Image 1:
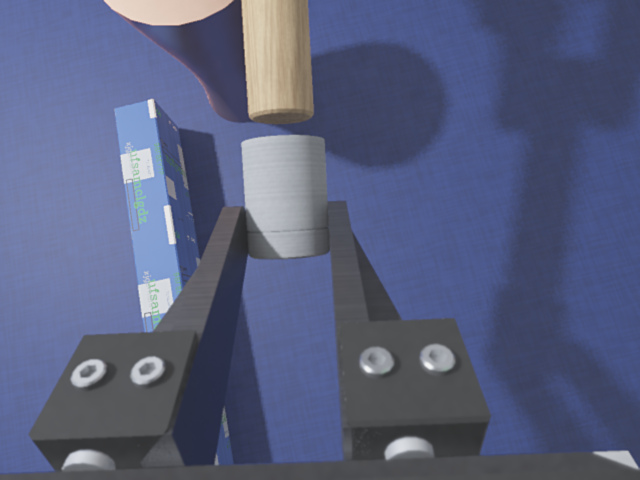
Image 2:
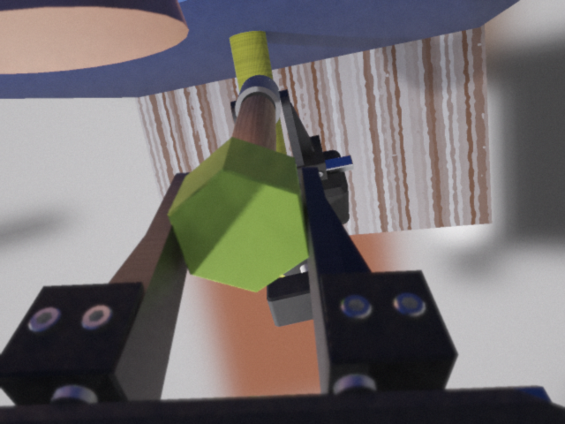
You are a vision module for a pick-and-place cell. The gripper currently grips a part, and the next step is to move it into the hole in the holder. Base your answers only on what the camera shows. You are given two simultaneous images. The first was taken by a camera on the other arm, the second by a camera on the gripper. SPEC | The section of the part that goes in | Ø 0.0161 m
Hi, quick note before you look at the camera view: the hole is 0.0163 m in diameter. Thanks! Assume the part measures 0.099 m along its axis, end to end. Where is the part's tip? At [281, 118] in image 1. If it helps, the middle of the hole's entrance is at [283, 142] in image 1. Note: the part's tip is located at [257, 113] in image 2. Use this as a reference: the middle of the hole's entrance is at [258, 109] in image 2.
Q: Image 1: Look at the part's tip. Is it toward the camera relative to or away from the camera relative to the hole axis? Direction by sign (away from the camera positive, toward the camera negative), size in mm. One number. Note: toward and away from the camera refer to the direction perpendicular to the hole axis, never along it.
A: 0.0

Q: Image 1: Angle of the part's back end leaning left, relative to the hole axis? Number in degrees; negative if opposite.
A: 0

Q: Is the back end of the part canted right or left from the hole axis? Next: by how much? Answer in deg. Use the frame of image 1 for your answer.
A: 0°
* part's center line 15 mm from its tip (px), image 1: [278, 57]
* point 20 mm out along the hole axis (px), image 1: [278, 60]
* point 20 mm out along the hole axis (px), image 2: [256, 122]
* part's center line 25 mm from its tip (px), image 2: [255, 131]
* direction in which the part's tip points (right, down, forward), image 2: [-0.01, -0.49, 0.87]
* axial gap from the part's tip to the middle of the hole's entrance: 5.8 mm
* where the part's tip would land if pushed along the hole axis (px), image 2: [257, 110]
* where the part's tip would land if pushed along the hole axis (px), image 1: [283, 142]

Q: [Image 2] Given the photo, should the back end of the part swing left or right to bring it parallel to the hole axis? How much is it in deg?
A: 0°
